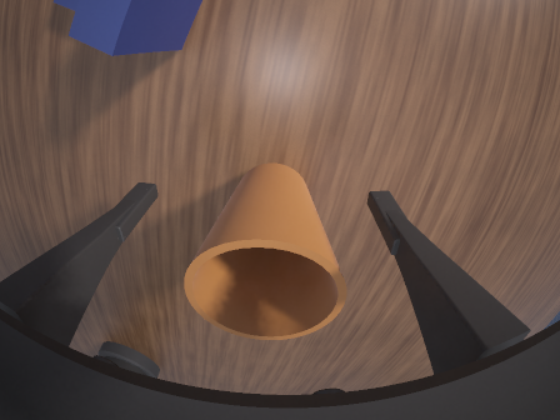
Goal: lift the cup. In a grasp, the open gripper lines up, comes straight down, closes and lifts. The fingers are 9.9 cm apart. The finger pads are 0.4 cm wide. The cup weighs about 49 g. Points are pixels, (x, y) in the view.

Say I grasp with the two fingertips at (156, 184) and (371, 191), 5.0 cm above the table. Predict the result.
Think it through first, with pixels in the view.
Way in: clear.
The fingers overlap it by 3.6 cm from their tips.
They only catch its edge, so the first finger pushes it aside.
Answer: A finger catches its edge, and pushes it aside.
